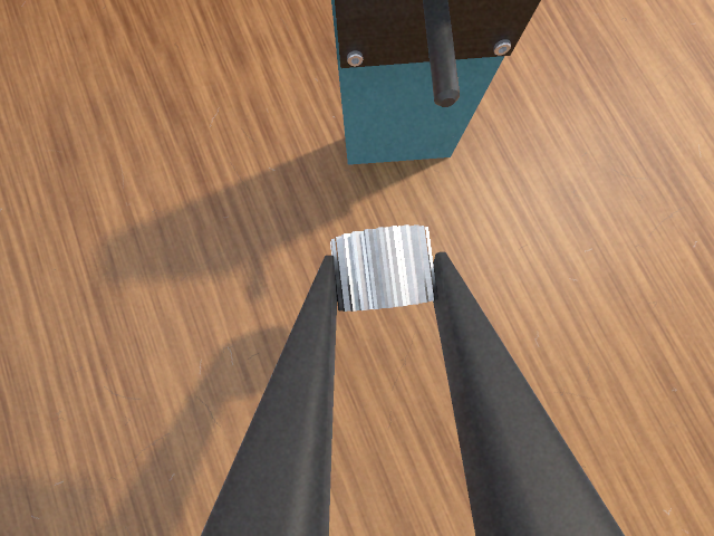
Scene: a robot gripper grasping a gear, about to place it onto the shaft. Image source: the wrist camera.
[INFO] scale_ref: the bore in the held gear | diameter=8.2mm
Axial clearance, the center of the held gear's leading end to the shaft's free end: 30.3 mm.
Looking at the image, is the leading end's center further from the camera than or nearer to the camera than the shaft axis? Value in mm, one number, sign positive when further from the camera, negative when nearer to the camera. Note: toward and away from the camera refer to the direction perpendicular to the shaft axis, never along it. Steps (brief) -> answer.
Leading end at [379, 235], shaft at [447, 102]
Gap along the axis ≈ 30.3 mm
Pushed straight on, it lands at [372, 150]
Its miss has a component of 33.4 px further from the camera
Scale that way ≈ 1.75 px/mm
Offset = 33.4 / 1.75 = 19.1 mm
=> 19.1
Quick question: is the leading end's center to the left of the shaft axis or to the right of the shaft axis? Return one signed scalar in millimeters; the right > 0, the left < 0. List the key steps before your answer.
Leading end at [379, 235], shaft at [447, 102]
Gap along the axis ≈ 30.3 mm
Pushed straight on, it lands at [372, 150]
Its miss has a component of 78.8 px to the left
Scale that way ≈ 3.29 px/mm
Offset = 78.8 / 3.29 = 24.0 mm
=> -24.0
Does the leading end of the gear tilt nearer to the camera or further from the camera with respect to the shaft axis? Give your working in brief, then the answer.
If it were straight, the gear would be seen about 76° from end-on
It's seen about 82° from end-on
Its back end leans 82 - 76 = 6° further from the camera, so its leading end points nearer to the camera
=> nearer
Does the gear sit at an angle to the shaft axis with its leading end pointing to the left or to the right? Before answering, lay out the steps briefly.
Leading end at [379, 235]
20 mm back along its center line: [386, 295]
If it were straight, that would be at [383, 296]
The difference has a component of 2.0 px to the right
At about 3.07 px/mm, that's 2.0 / 3.07 = 0.7 mm
Its back end leans asin(0.7 / 20) = 2° that way, so its leading end points to the left
=> left
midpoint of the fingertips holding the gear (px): [384, 268]
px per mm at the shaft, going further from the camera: 2.2
